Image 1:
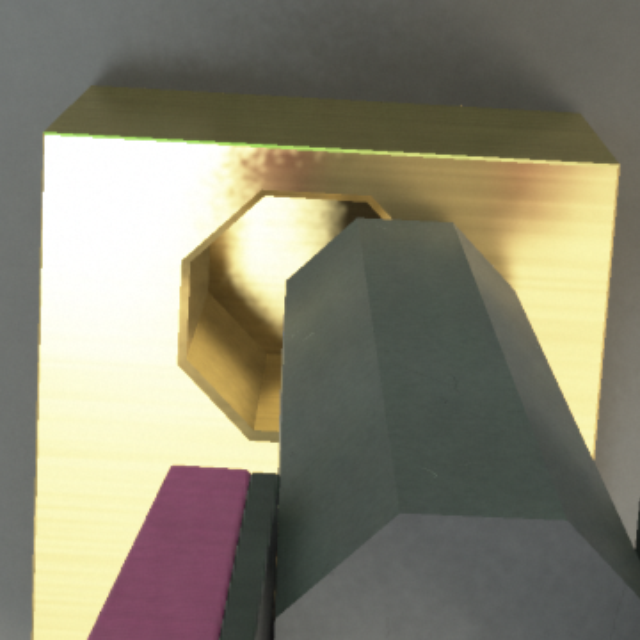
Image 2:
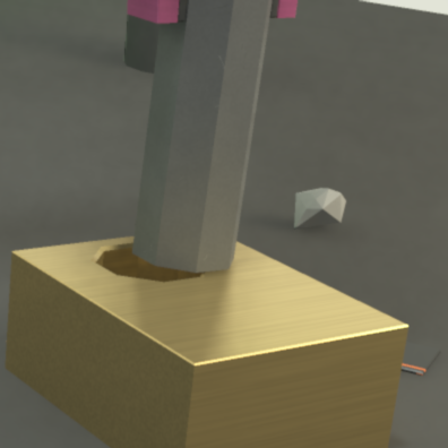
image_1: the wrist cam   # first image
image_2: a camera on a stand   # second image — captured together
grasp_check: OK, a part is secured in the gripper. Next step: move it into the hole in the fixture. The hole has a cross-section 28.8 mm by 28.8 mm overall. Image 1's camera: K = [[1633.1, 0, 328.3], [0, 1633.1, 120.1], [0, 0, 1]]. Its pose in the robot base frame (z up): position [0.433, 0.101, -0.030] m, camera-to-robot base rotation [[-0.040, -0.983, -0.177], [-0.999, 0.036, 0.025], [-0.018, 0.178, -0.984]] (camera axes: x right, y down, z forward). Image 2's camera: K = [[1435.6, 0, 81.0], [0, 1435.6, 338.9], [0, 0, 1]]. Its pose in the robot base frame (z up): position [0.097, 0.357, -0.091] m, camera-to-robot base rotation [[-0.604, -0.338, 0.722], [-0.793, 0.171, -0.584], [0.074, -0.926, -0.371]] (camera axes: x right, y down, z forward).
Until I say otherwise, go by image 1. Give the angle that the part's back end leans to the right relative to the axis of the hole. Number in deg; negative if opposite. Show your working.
Leading end at x=397, y=331
50 mm back along its center line: x=431, y=507
If it were straight, that would be at x=411, y=506
The difference has a component of 20.3 px to the right
At about 11.48 px/mm, that's 20.3 / 11.48 = 1.8 mm
Its back end leans asin(1.8 / 50) = 2° that way, so its leading end points to the left
So: 2

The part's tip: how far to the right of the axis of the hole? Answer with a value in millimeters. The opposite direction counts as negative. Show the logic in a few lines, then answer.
Leading end at x=397, y=331, hole at x=309, y=320
Gap along the axis ≈ 0.6 mm
Pushed straight in, it lands at x=397, y=330
Its miss has a component of 88.5 px to the right
Scale that way ≈ 8.5 px/mm
Offset = 88.5 / 8.5 = 10.4 mm
So: 10.4

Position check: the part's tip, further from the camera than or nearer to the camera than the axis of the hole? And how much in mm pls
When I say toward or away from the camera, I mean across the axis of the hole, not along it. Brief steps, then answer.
Image 1: leading end at x=397, y=331, hole at x=309, y=320
Image 2: leading end at x=183, y=255, hole at x=150, y=261
Let g be the gap along the axis, d the offset away from image 1's camera, and s the offset to the right in image 1
s ≈ 10.4 mm
In image 1 it looks 0.3 mm out along the axis: 0.3 g + 0.95 d - 0.09 s = 0.3
In image 2 it looks 2.4 mm out along the axis: 0.95 g - 0.25 d + 0.2 s = 2.4
Solving: g = 0.6 mm, d = 1.1 mm
So: 1.1 mm further
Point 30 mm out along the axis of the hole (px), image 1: x=300, y=410
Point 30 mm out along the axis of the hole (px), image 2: x=161, y=154
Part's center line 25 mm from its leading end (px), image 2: x=195, y=167
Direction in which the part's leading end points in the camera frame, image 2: [-0.10, 0.93, 0.35]
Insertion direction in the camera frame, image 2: [-0.07, 0.93, 0.37]
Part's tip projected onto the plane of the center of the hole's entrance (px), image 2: x=183, y=257

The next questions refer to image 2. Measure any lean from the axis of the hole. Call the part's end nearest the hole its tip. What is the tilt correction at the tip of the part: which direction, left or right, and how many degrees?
Right, 2°

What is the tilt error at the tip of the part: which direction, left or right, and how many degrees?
Left, 2°
